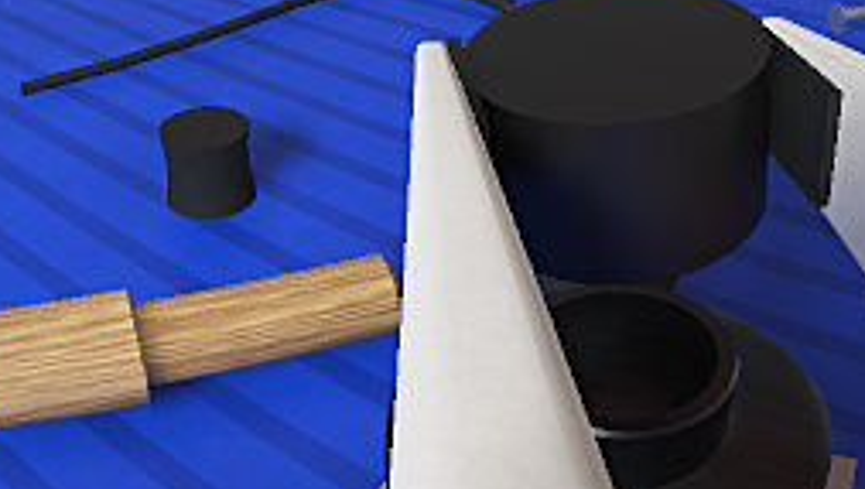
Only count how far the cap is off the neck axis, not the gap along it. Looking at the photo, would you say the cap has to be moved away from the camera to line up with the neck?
No

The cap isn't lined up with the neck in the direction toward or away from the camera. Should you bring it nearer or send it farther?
Nearer

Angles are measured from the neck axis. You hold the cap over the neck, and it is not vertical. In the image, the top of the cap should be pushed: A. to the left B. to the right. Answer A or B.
B

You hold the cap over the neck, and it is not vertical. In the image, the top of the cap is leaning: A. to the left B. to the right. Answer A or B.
A

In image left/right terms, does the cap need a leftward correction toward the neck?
No
